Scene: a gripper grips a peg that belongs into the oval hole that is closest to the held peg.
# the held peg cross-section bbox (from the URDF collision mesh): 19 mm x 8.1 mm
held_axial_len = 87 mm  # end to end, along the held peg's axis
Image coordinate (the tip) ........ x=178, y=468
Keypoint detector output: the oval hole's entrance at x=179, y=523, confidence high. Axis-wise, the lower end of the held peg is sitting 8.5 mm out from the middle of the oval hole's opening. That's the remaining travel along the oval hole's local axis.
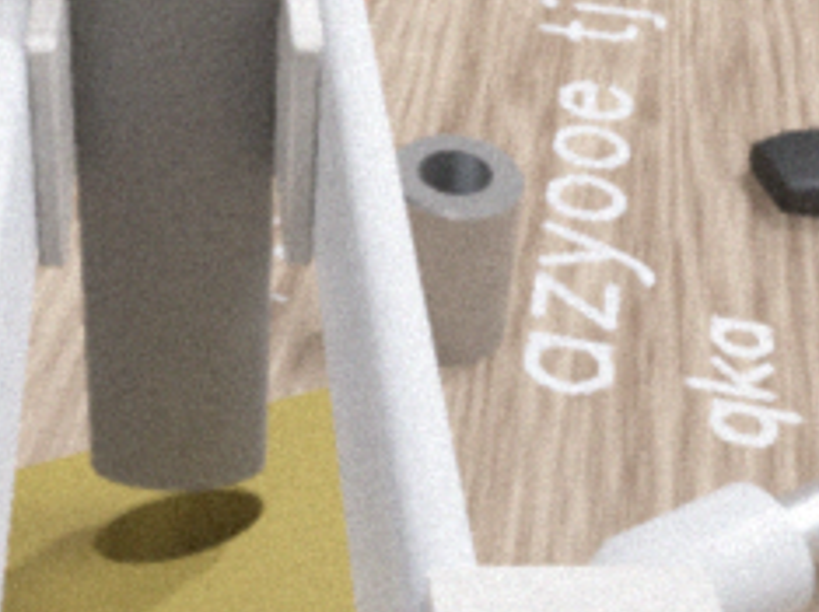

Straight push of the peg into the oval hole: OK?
No. Roll the peg 19° counterclockwise, as seen from its upper end. Then guide it straight in.
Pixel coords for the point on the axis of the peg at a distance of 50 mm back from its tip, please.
x=174, y=84
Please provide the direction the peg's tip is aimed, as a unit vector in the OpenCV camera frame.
[0.01, 0.86, 0.51]
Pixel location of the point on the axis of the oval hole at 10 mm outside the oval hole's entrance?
x=178, y=459
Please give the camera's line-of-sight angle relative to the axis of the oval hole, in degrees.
41°
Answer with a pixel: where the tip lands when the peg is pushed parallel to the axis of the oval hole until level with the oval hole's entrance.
x=178, y=522
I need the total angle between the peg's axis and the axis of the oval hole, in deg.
0°
